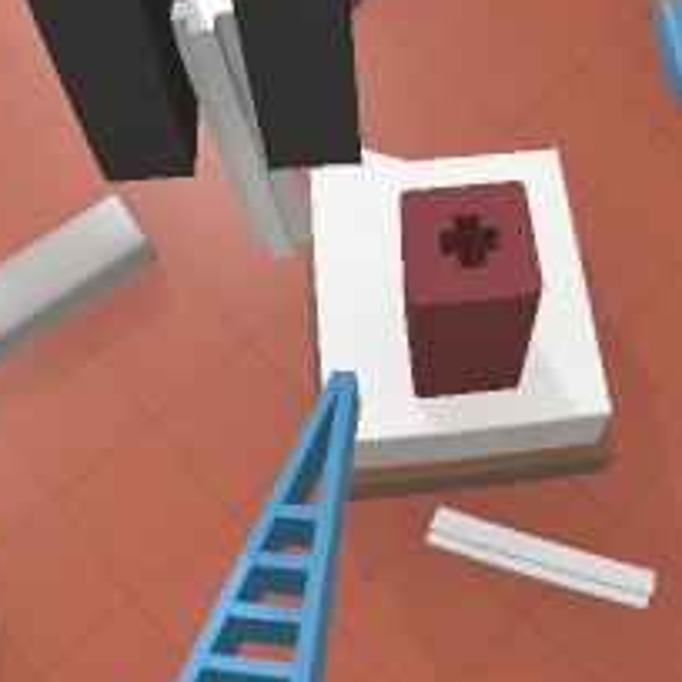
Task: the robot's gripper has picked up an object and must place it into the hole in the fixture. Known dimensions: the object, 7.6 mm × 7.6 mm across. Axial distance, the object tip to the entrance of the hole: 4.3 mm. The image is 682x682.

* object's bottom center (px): x=283, y=234
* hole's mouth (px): x=469, y=240
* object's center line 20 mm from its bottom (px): x=251, y=148
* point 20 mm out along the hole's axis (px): x=475, y=166
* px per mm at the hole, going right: 6.8
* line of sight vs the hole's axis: 29°
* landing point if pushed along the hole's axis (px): x=287, y=249
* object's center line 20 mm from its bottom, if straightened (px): x=264, y=157

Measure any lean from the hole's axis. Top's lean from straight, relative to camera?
5° away from the camera.

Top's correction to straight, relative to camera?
5° toward the camera.

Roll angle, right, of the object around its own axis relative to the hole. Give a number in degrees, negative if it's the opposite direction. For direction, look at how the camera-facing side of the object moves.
0

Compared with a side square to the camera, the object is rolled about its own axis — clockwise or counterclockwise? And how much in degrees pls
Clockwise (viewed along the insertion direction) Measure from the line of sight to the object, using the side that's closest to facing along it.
16° clockwise

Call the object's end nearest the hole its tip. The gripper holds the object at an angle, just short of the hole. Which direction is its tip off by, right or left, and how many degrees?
Right, 5 degrees

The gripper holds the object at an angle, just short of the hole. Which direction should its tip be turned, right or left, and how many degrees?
Left, 5 degrees
